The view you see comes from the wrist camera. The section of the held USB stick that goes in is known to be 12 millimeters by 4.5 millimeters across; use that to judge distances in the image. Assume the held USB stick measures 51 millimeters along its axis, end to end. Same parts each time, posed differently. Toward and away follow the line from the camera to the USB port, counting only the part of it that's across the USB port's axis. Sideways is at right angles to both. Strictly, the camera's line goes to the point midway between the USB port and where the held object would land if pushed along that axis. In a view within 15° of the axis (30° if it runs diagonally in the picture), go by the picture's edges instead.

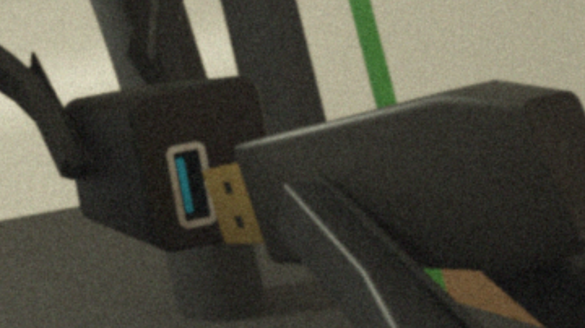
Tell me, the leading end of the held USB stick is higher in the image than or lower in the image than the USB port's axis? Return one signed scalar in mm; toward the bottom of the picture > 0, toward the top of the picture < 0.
2

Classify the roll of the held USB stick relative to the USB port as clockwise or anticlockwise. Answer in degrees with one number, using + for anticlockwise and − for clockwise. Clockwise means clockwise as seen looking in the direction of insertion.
1

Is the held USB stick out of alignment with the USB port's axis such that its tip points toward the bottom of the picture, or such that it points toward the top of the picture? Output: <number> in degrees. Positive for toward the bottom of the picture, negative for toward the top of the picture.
11
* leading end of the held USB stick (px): (225, 204)
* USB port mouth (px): (192, 184)

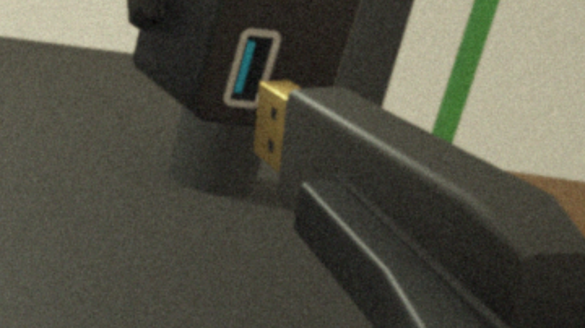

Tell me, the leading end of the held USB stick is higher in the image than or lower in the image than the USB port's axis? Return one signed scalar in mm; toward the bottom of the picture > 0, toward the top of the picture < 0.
5

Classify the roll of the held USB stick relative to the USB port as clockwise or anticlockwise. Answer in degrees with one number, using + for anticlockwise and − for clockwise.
11
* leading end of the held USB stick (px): (270, 116)
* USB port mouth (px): (251, 69)

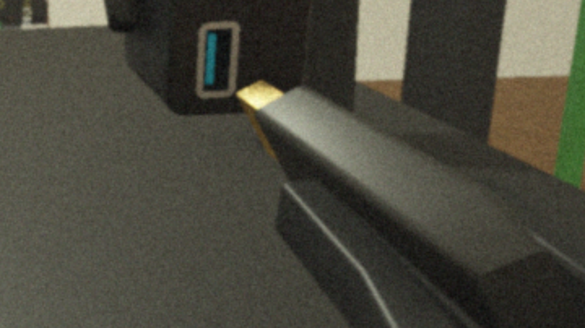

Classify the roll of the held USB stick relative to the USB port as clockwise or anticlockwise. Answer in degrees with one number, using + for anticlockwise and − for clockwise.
28

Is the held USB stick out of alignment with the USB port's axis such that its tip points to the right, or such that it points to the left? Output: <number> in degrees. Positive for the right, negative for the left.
0
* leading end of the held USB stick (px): (264, 116)
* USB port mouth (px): (217, 60)

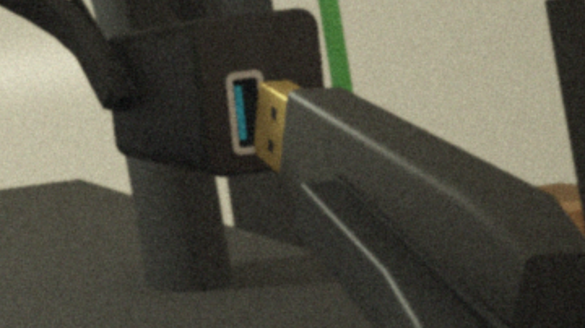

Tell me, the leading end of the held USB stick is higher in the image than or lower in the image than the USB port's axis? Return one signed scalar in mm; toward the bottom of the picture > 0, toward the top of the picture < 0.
0

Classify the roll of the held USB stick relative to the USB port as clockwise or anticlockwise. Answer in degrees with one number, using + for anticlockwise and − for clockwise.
-2

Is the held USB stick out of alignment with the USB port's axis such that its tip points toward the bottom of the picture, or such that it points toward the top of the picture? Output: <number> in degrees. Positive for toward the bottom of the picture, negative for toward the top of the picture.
-17
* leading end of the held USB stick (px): (270, 116)
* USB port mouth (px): (248, 112)

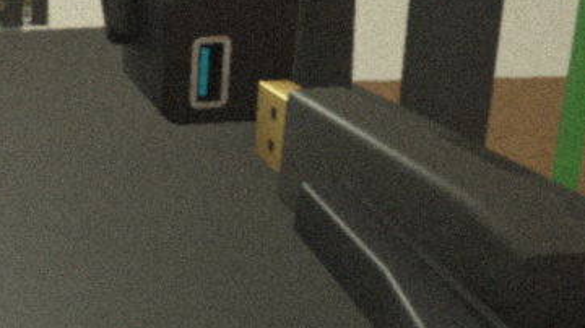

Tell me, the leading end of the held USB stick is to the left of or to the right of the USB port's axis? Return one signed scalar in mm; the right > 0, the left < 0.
0

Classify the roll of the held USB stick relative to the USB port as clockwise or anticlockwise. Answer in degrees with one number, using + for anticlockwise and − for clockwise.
0

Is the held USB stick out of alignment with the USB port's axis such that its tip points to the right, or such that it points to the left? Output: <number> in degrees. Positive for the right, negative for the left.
0
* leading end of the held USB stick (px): (270, 116)
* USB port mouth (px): (210, 72)

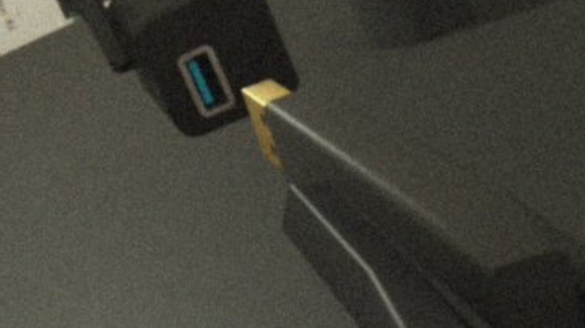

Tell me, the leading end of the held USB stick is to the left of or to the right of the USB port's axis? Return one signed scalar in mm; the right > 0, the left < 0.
0

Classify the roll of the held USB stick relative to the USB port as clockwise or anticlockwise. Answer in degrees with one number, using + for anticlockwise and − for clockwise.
-4

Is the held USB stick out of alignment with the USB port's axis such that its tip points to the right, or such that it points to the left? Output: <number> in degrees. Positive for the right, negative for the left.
-2
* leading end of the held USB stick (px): (266, 116)
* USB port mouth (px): (206, 81)

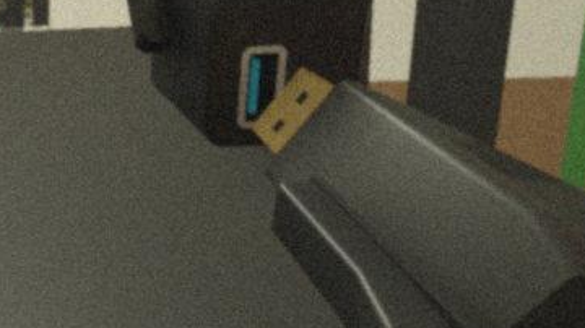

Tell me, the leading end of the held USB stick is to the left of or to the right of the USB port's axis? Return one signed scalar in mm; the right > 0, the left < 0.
0

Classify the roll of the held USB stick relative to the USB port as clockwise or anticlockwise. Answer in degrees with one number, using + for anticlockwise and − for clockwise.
-32

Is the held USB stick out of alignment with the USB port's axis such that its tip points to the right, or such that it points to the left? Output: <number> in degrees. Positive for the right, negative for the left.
2
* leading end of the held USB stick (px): (286, 104)
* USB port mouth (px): (261, 87)

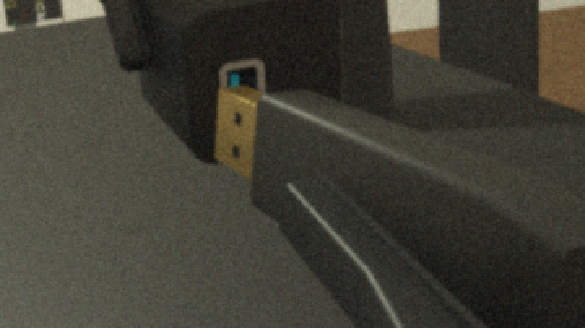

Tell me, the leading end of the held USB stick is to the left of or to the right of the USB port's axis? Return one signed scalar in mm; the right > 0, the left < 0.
-5

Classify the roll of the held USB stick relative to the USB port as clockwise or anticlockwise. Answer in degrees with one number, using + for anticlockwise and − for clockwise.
-7

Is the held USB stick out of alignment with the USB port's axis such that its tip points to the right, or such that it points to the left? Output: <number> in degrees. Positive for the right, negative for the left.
-10
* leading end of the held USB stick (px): (229, 122)
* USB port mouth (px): (243, 102)
